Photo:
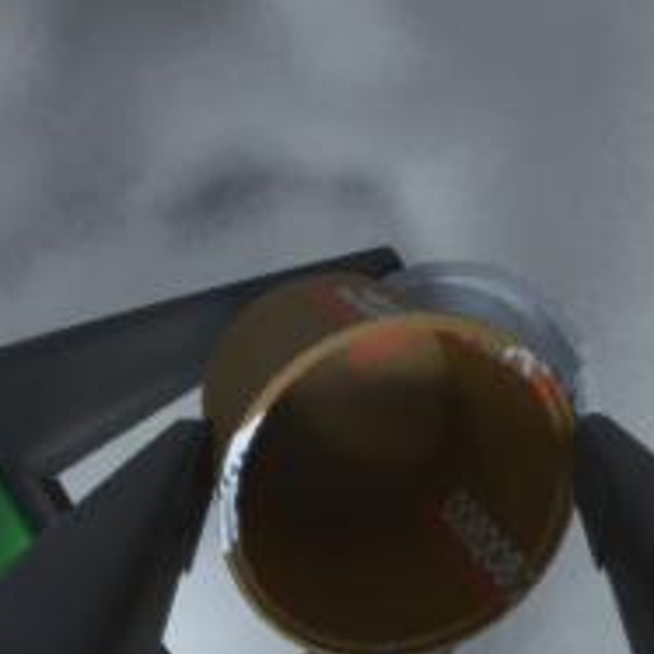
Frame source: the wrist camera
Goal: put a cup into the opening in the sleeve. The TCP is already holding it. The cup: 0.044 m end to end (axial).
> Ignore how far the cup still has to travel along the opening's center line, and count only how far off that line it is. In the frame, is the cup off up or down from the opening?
up

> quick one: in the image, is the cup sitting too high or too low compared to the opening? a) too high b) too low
a

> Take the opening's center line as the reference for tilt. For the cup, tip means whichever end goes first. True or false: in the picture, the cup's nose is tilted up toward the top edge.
True

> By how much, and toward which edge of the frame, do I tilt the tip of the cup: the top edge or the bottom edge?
16° toward the bottom edge

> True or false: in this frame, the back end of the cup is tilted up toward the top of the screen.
False

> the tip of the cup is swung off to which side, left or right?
left

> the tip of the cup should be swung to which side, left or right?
right

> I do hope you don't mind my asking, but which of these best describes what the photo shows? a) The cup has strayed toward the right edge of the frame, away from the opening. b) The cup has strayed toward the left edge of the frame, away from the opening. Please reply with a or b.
b
